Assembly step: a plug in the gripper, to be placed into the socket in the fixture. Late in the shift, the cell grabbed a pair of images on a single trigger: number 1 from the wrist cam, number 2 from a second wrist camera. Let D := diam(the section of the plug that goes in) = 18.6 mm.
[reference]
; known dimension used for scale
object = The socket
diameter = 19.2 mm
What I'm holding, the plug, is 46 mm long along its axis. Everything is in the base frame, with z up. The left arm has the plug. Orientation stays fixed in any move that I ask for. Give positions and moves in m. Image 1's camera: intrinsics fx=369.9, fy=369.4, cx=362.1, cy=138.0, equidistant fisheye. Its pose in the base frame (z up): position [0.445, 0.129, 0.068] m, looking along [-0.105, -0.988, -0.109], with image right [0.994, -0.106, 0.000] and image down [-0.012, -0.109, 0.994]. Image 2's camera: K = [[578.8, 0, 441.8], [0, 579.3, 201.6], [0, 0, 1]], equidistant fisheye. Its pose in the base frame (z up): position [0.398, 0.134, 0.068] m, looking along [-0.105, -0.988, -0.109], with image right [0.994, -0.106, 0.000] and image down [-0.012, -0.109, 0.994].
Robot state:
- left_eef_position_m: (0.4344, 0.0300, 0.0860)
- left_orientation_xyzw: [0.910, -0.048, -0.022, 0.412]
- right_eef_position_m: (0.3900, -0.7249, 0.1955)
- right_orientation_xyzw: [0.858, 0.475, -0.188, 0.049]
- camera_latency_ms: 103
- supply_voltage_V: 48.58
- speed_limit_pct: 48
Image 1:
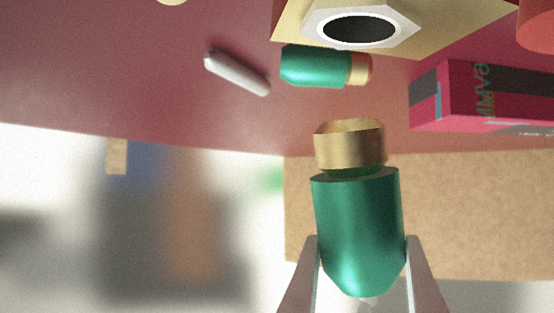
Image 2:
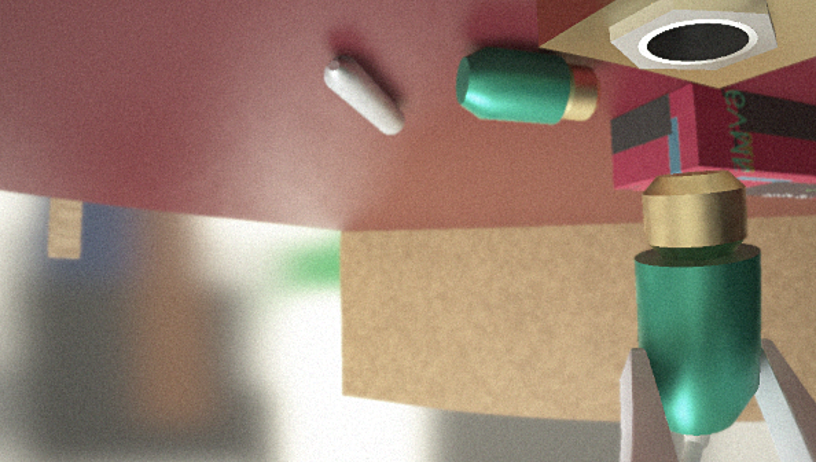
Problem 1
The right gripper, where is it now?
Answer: (0.3900, -0.7249, 0.1955)
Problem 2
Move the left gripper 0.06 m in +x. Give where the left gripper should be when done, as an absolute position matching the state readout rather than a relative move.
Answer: (0.4944, 0.0300, 0.0860)
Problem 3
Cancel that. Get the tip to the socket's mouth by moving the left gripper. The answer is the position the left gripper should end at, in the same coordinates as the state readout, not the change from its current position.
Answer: (0.4373, 0.0315, 0.0625)
